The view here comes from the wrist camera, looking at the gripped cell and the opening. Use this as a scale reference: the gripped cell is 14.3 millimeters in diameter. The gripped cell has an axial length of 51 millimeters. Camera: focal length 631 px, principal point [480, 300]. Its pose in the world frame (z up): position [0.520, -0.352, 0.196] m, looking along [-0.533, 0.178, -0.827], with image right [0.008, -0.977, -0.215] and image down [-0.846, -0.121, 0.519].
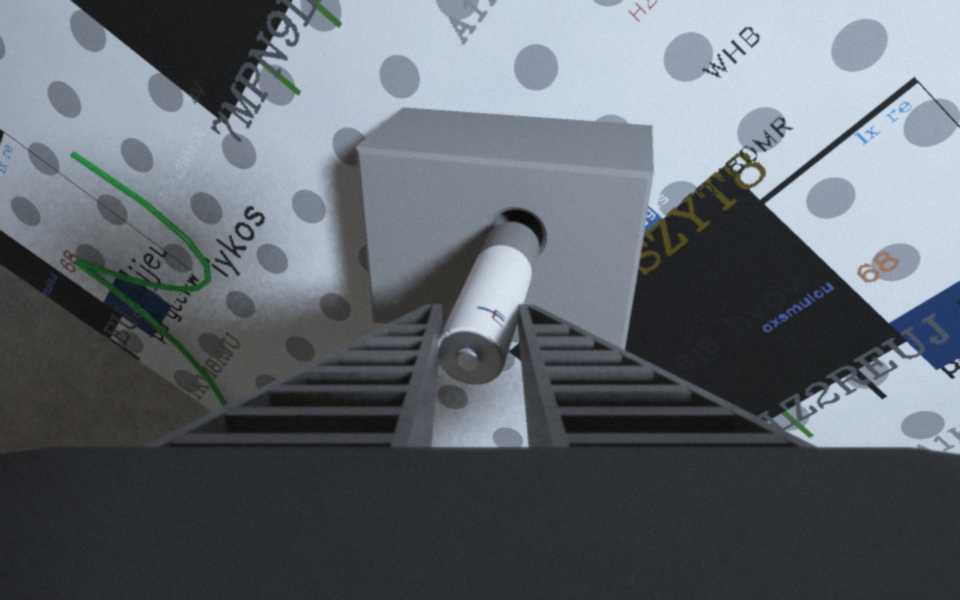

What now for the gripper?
It's lined up and straight, so guide it straight in.
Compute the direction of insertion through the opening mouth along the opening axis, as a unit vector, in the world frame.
[0.00, 0.00, -1.00]
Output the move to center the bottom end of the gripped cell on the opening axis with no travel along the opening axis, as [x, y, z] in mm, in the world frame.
[-0.1, 0.2, 0.0]
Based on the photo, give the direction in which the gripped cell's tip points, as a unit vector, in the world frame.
[0.00, 0.00, -1.00]
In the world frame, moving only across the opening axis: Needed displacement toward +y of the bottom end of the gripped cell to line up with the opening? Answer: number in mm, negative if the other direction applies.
0.2
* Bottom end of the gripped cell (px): [512, 245]
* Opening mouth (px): [516, 236]
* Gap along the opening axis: 6.1 mm
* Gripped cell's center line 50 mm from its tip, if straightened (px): [469, 357]
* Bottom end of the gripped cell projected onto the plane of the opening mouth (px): [516, 235]
